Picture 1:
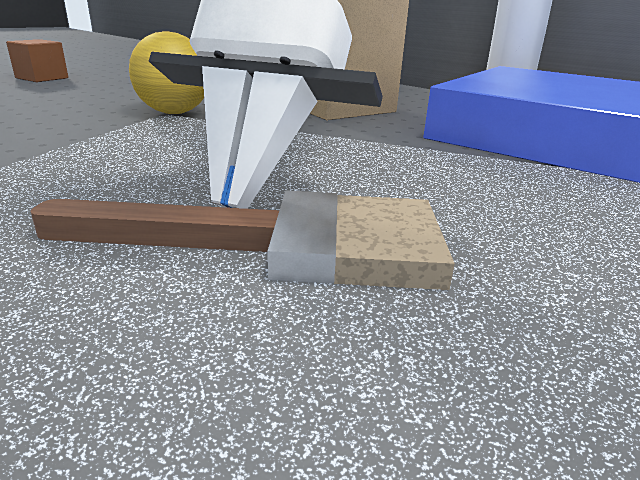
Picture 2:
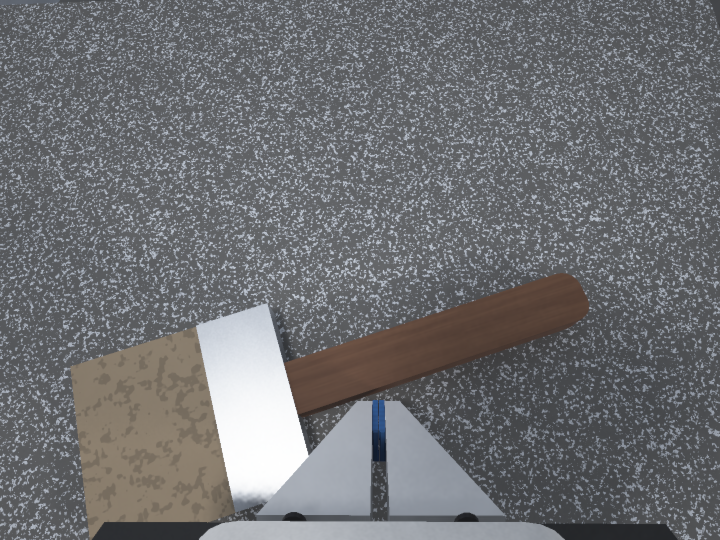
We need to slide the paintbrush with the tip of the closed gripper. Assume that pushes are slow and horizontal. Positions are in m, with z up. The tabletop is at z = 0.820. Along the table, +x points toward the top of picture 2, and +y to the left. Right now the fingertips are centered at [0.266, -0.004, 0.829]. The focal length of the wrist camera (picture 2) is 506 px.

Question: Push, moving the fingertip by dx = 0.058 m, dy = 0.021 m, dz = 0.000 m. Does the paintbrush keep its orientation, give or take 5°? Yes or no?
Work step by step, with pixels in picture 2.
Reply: The push goes from [378, 413] to [321, 255].
In picture 2, it goes mostly up.
The center of mass is at [280, 395].
The push's line passes right of the center of mass.
Pushing up, right of the center of mass, turns it counterclockwise.
Answer: No

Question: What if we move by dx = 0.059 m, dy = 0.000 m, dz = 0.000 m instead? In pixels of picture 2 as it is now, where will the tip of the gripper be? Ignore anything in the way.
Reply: [376, 251]
